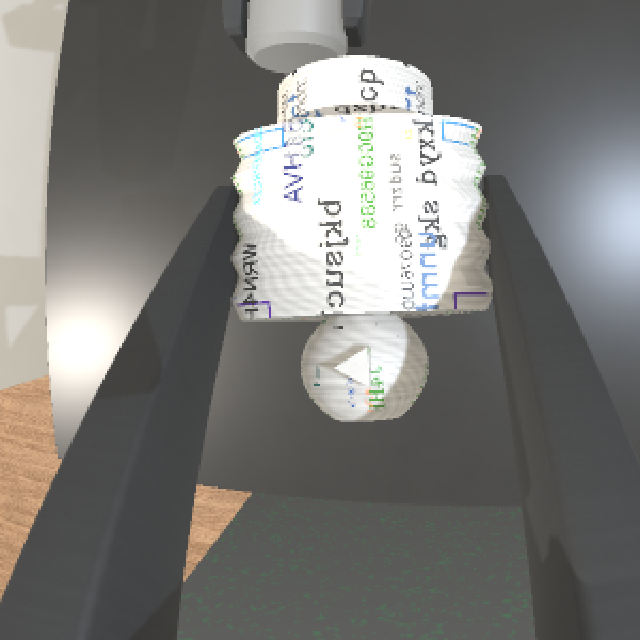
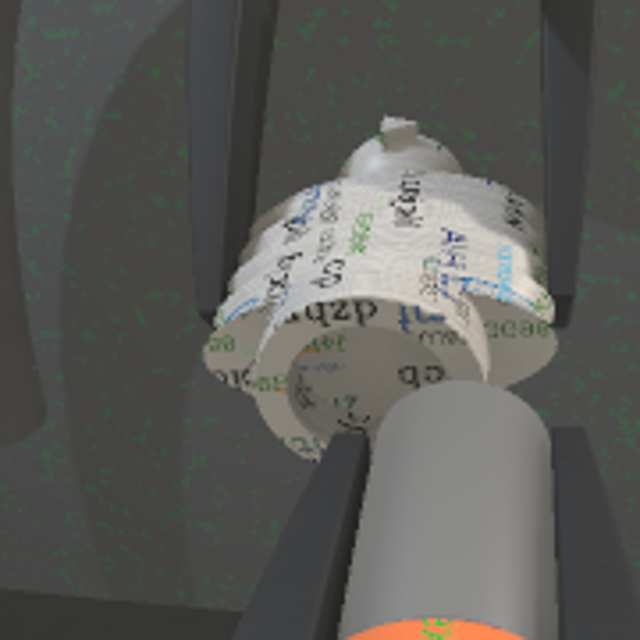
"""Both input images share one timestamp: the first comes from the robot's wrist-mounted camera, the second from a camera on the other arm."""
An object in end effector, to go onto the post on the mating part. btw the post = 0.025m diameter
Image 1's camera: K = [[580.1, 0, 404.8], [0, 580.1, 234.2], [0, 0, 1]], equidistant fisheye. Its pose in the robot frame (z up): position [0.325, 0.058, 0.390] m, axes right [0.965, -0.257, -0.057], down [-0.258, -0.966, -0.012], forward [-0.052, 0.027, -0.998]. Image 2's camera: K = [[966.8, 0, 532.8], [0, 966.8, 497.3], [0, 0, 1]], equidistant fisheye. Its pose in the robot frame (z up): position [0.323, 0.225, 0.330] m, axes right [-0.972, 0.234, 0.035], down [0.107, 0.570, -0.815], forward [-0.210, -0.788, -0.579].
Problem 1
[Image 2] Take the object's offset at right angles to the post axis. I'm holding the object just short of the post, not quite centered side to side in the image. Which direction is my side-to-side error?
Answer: Leftward.

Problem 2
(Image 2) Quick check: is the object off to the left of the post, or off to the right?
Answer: It's off to the left.

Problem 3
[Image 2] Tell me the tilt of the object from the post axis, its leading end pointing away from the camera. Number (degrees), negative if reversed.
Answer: 6.4

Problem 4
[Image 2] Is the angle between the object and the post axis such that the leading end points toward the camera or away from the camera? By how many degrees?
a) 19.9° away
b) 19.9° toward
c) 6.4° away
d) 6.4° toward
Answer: c

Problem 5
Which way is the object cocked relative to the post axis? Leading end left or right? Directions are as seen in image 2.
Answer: Right

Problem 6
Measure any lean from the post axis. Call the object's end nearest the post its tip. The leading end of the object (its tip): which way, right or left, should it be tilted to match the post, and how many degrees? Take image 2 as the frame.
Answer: Left, 2.5°
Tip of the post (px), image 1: (296, 59)
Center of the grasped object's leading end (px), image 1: (355, 91)
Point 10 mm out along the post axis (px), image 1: (295, 97)
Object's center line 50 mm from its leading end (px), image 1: (361, 306)
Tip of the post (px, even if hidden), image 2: (463, 446)
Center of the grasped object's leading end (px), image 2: (369, 394)
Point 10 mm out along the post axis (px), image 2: (467, 407)
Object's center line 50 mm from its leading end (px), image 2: (396, 228)
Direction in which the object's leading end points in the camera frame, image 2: [0.03, 0.72, -0.70]
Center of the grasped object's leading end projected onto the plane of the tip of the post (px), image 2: (359, 434)
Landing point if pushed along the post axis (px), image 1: (354, 51)

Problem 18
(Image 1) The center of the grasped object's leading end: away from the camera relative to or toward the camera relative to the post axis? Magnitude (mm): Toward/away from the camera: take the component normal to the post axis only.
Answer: Toward, 5 mm

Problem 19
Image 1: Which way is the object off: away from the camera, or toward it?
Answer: toward
